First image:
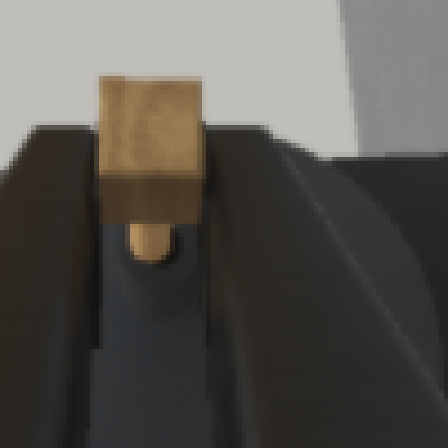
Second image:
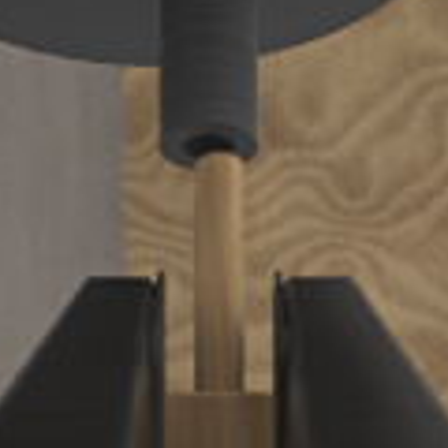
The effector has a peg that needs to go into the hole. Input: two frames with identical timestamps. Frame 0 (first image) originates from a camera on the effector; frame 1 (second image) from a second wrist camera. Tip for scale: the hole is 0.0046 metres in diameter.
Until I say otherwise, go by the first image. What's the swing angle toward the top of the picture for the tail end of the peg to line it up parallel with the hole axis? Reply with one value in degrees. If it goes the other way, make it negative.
-2
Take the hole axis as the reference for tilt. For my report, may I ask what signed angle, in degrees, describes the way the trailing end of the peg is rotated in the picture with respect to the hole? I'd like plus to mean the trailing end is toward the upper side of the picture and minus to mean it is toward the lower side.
+2°
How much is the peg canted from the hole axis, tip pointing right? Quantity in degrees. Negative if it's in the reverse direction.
0
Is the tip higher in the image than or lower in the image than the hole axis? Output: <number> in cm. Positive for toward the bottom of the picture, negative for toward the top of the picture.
0.01
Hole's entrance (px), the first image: (159, 244)
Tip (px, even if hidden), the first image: (150, 242)
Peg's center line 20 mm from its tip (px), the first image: (150, 187)
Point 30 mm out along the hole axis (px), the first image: (161, 171)
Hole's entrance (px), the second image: (208, 147)
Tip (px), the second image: (219, 160)
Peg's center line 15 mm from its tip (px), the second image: (219, 321)
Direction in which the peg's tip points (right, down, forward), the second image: [0.00, -0.93, 0.37]
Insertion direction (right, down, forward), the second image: [0.00, -0.92, 0.40]
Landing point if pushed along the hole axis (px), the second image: (219, 147)
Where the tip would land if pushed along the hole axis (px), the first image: (150, 245)
